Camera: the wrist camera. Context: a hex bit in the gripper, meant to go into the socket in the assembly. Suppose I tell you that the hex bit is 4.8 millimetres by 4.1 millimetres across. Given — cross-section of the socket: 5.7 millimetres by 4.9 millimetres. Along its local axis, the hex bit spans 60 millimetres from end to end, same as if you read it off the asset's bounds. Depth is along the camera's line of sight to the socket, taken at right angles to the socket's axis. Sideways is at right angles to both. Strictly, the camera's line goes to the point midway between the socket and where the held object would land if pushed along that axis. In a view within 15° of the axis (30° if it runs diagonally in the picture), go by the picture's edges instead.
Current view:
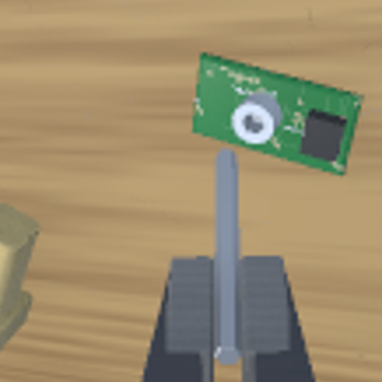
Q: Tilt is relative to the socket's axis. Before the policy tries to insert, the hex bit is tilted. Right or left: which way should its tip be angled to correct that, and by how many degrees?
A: Right, 19 degrees

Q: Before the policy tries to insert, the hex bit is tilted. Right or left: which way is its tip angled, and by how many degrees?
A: Left, 19 degrees

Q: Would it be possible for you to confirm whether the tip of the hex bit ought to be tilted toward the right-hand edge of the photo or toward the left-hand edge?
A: It ought to be tilted toward the right-hand edge.
